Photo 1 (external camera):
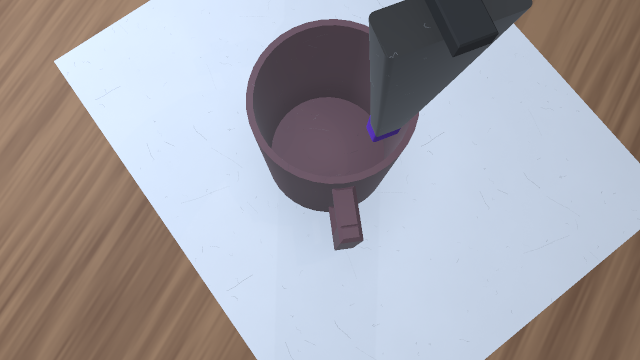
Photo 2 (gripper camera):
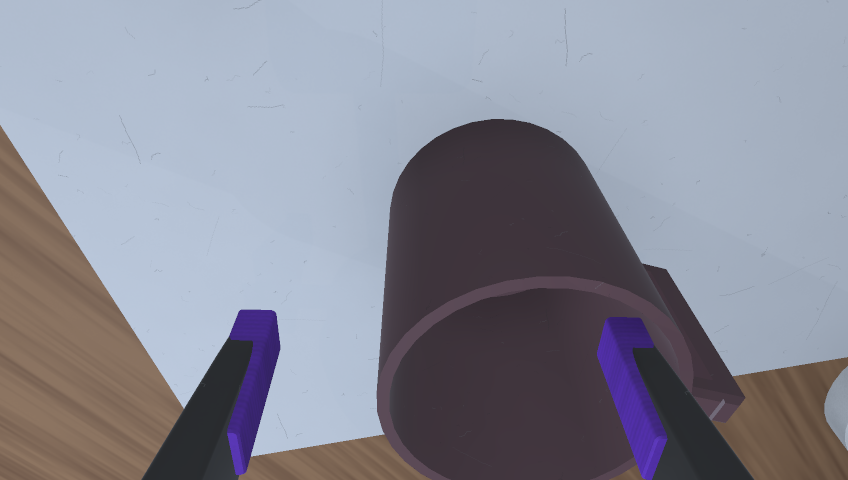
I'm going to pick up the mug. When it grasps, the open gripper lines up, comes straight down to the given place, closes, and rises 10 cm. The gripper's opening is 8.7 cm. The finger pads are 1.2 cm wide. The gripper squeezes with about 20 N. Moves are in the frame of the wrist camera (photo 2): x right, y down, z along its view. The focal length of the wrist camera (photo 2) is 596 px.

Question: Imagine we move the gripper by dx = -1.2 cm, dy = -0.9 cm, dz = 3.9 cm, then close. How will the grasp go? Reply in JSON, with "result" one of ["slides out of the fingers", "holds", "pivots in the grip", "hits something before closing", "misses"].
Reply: {"result": "holds"}

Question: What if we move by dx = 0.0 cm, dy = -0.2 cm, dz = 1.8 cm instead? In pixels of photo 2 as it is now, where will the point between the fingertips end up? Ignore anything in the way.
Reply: [439, 316]

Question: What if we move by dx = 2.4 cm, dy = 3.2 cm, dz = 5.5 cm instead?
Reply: [502, 398]

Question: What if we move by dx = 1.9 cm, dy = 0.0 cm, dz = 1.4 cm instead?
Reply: [506, 326]

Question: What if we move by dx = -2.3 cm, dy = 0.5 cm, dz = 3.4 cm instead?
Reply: [368, 333]

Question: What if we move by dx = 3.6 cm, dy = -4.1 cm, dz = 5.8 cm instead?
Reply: [533, 197]

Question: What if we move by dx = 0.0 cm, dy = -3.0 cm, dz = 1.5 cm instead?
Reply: [439, 225]

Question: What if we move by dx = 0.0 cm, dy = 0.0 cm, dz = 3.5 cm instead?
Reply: [437, 316]
